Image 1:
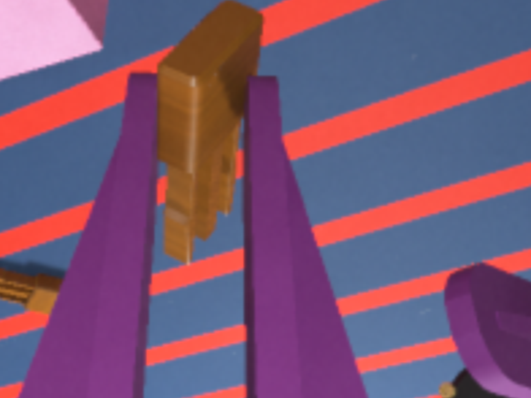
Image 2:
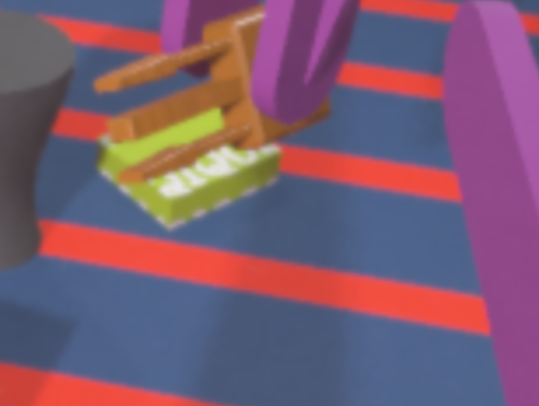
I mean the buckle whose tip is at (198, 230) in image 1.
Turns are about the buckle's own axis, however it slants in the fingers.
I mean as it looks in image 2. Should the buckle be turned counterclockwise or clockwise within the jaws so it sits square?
clockwise
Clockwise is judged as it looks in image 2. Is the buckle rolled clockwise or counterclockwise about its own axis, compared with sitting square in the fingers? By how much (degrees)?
counterclockwise, 30.1°
